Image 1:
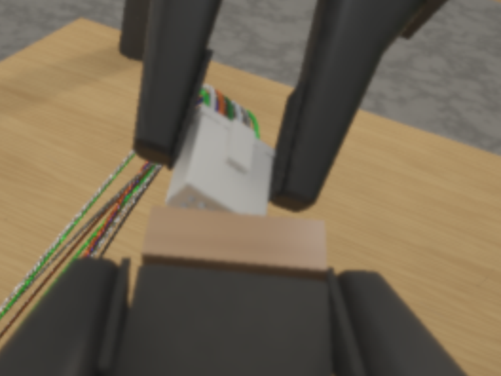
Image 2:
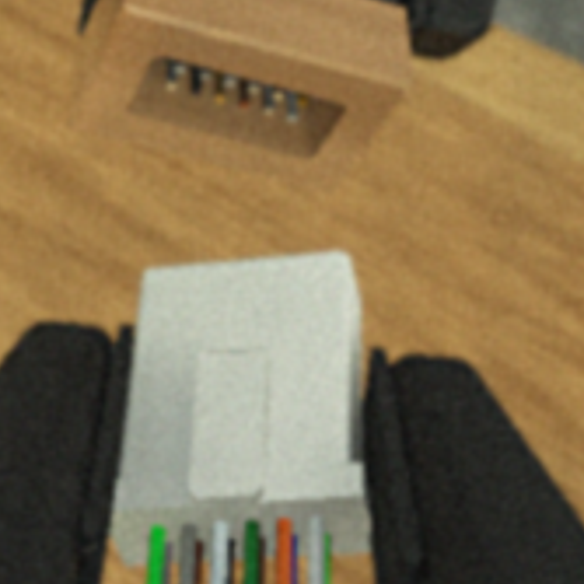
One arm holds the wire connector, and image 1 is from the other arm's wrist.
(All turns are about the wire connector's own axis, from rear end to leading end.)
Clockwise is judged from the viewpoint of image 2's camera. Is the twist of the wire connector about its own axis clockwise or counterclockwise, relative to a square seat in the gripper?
counterclockwise
